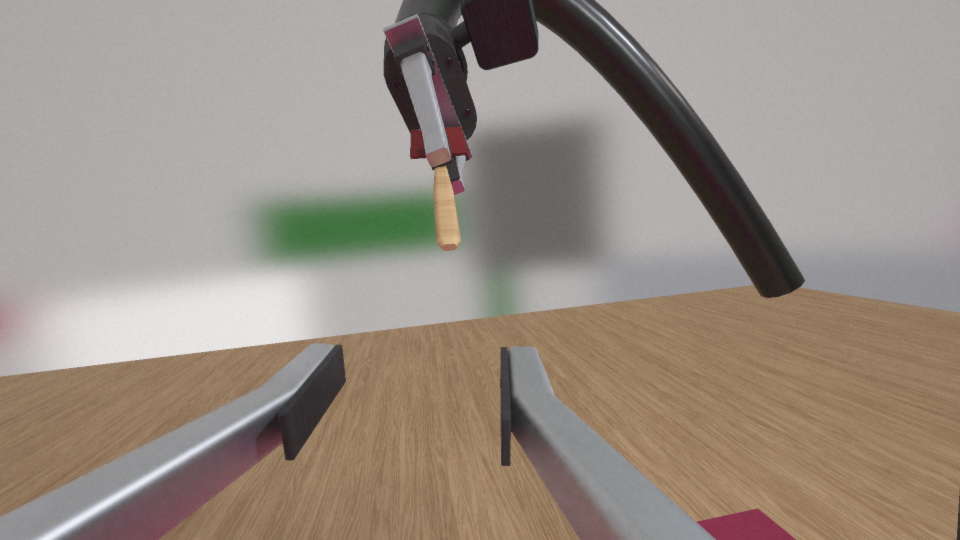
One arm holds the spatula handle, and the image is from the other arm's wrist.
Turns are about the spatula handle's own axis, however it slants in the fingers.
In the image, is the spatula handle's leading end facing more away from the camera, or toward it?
Toward
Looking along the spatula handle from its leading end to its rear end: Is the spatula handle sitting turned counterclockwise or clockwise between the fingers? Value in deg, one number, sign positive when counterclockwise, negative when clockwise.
-18.0
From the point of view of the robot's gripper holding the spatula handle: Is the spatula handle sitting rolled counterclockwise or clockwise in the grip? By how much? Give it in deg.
Counterclockwise, 18.0°
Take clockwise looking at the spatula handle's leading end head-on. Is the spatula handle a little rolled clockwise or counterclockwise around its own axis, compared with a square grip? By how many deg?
Clockwise, 18.0°
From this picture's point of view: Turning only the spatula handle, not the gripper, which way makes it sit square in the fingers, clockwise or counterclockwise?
Counterclockwise
